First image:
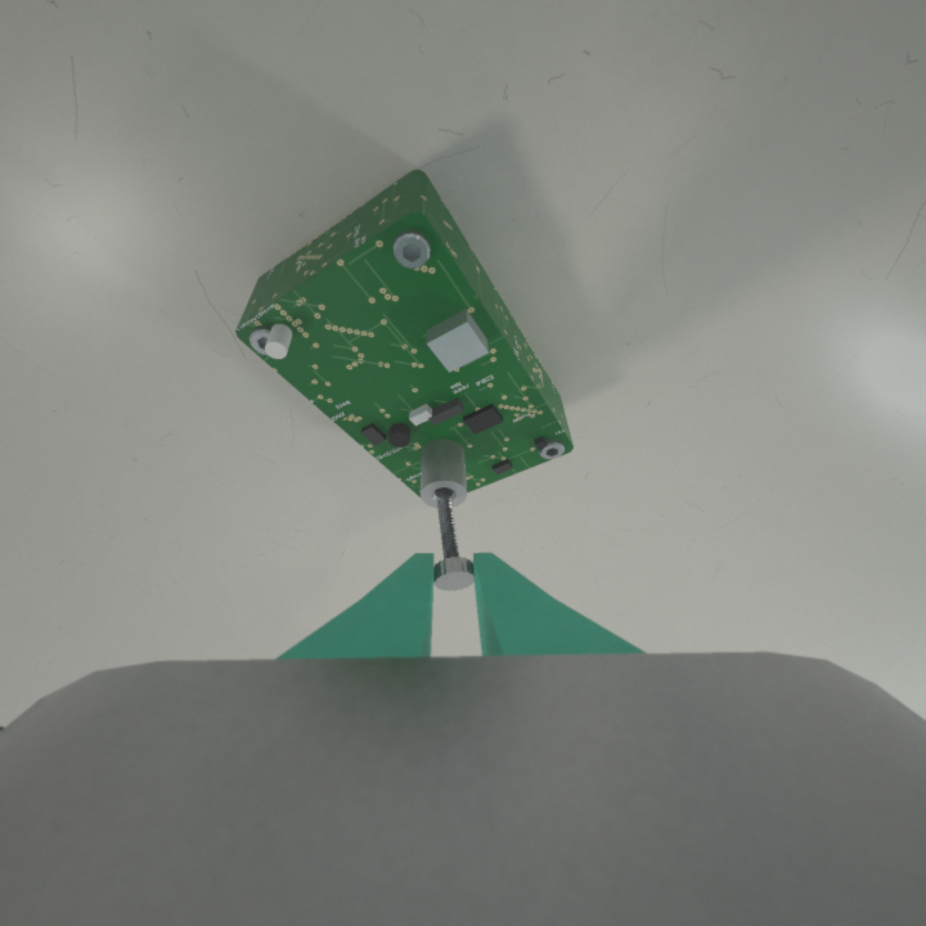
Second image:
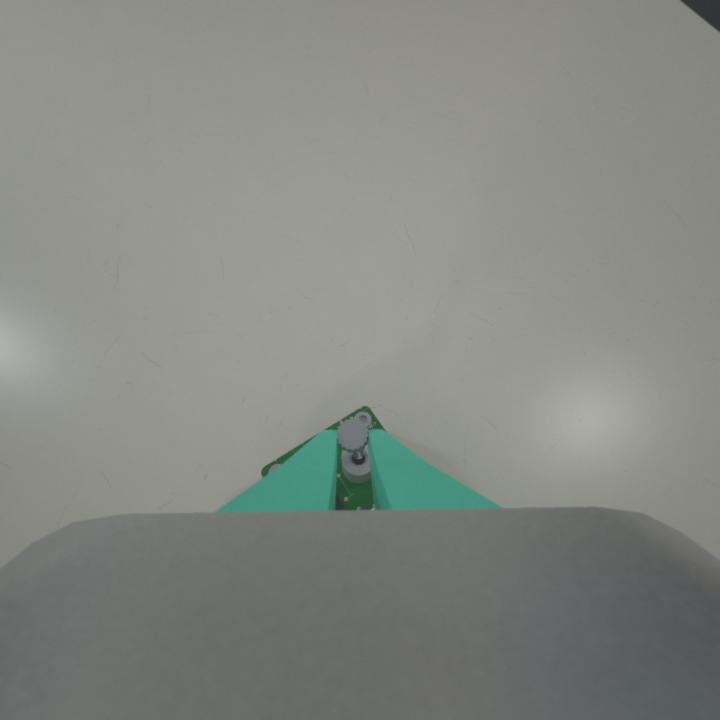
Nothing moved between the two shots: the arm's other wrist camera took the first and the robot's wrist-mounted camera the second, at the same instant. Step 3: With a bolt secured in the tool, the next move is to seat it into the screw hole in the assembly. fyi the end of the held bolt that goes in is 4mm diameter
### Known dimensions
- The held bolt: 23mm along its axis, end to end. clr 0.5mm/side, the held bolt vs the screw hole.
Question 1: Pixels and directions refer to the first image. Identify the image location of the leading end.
(444,501)

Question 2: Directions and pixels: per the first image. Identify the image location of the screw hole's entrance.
(443,495)

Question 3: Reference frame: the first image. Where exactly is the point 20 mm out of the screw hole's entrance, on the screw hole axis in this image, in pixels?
(445,563)

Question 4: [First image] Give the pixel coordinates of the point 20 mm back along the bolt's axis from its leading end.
(453,570)

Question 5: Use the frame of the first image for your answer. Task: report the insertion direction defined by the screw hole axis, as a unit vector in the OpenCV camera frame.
[-0.04, -0.75, 0.66]

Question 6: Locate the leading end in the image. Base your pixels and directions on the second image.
(358,453)

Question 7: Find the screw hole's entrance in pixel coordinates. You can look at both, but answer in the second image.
(358,457)

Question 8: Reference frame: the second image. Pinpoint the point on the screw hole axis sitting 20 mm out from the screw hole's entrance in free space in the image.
(359,441)

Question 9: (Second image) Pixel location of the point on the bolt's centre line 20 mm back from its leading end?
(353,436)

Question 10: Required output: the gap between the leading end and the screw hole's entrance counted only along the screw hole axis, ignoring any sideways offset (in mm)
1.3 mm

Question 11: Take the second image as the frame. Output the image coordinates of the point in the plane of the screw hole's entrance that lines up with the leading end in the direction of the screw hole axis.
(358,454)

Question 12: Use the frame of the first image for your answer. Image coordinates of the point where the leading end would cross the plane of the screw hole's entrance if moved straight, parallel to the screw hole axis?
(444,497)

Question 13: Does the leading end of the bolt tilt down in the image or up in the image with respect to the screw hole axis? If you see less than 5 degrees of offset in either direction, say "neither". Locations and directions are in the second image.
neither

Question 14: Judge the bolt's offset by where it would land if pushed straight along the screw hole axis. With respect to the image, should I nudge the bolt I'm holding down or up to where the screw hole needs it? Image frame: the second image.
down

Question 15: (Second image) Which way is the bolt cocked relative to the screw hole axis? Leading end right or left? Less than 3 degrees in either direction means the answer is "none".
Right

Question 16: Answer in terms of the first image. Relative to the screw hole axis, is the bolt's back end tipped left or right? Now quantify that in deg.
Right, 5.0 degrees
